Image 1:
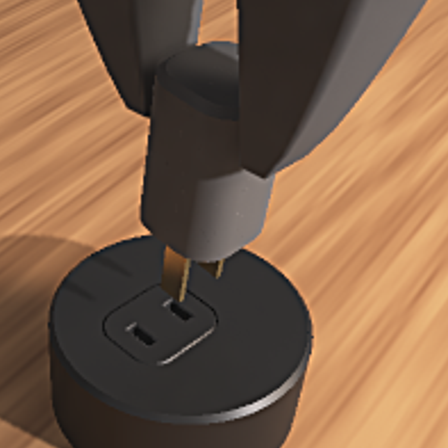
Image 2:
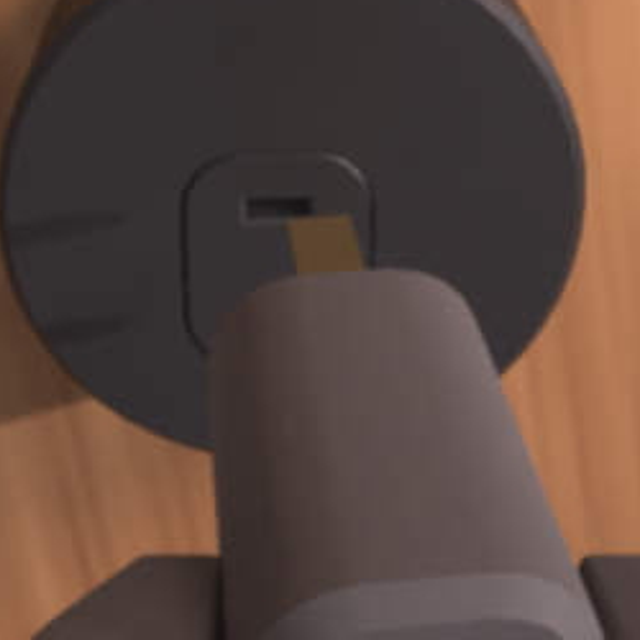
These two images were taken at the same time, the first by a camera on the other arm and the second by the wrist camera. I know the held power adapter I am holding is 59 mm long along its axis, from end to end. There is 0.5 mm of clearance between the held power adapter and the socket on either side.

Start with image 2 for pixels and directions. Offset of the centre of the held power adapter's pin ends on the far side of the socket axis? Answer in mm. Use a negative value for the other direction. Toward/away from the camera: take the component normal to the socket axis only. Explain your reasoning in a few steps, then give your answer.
Image 2: tip at (318, 277), socket at (278, 261)
Image 1: tip at (190, 282), socket at (160, 322)
Let g be the gap along the axis, d the offset away from image 2's camera, and s the offset to the right in image 2
s ≈ 4.1 mm
In image 2 it looks 1.9 mm out along the axis: 0.5 g + 0.87 d - 0.02 s = 1.9
In image 1 it looks 9.9 mm out along the axis: 0.71 g - 0.55 d - 0.44 s = 9.9
Solving: g = 12.6 mm, d = -5.0 mm
=> -5.0
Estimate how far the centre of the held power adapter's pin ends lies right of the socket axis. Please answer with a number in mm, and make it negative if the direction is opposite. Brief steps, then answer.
Tip at (318, 277), socket at (278, 261)
Gap along the axis ≈ 12.7 mm
Pushed straight in, it lands at (312, 218)
Its miss has a component of 37.1 px right
Scale that way ≈ 8.95 px/mm
Offset = 37.1 / 8.95 = 4.1 mm
=> 4.1
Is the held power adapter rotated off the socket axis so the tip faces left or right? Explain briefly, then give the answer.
Tip at (318, 277)
30 mm back along its center line: (360, 467)
If it were straight, that would be at (336, 468)
The difference has a component of 24.0 px right
At about 12.14 px/mm, that's 24.0 / 12.14 = 2.0 mm
Its rear end leans asin(2.0 / 30) = 4° that way, so its tip points left
=> left
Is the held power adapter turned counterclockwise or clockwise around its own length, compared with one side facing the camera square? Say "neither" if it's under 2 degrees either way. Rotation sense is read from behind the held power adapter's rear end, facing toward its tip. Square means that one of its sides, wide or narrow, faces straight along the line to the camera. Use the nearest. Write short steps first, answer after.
Across its tip, its midline runs from (287, 279) to (348, 275)
Square to the camera, that would run from (288, 285) to (348, 270)
So it's rolled about 11° clockwise
=> clockwise
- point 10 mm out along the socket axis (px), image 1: (162, 292)
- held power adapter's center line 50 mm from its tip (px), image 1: (221, 108)
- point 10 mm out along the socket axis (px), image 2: (280, 310)
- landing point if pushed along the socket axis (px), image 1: (186, 320)
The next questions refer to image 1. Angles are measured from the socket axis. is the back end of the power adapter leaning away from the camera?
no
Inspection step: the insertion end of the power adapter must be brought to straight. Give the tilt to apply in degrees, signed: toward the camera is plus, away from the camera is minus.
3°
